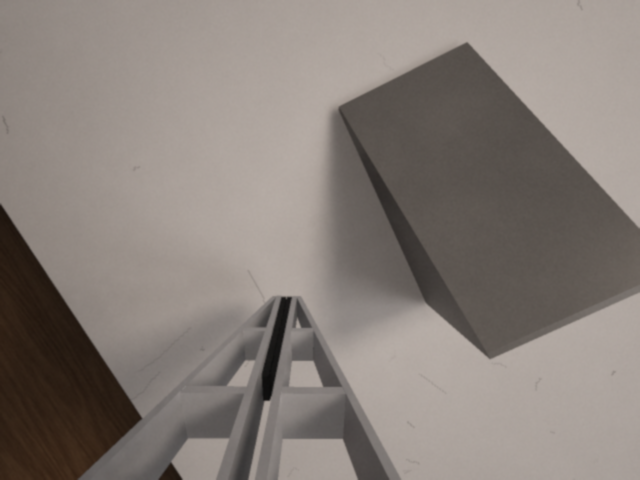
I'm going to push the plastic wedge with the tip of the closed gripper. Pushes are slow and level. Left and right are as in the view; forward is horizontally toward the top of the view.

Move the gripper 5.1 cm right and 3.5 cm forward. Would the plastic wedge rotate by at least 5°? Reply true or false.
true

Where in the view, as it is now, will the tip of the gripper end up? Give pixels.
(436, 205)

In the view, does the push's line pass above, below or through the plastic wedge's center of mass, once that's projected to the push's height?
Above it

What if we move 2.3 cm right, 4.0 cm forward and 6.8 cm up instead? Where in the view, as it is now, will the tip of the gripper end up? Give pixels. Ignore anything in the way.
(460, 128)

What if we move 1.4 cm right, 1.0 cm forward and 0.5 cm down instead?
(327, 273)

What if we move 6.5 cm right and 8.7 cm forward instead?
(491, 38)
